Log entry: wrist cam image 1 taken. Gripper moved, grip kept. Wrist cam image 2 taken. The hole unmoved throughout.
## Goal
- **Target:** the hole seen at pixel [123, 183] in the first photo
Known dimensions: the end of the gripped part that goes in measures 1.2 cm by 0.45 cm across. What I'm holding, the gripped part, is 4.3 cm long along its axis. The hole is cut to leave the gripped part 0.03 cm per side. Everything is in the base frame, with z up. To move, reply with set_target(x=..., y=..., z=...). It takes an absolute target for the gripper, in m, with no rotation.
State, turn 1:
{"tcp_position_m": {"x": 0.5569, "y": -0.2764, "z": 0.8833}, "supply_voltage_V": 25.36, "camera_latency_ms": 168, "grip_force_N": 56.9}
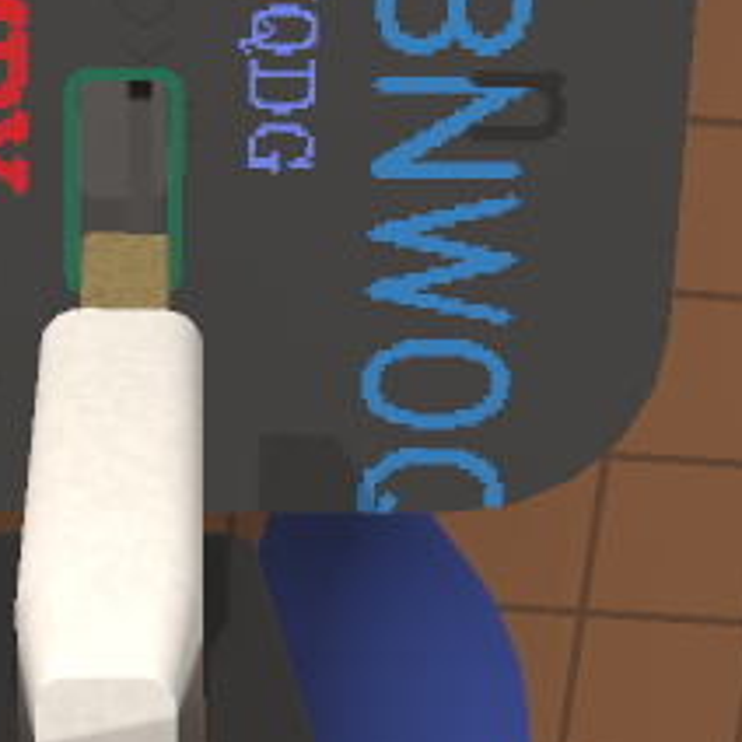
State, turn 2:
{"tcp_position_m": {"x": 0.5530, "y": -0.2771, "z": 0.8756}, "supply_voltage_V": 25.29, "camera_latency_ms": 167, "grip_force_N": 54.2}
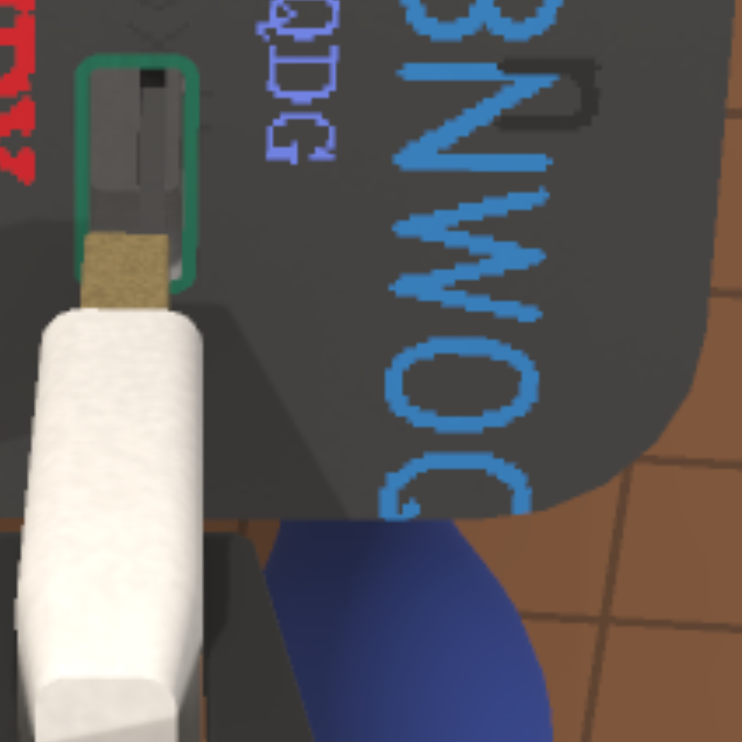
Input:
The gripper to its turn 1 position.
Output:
set_target(x=0.5569, y=-0.2764, z=0.8833)
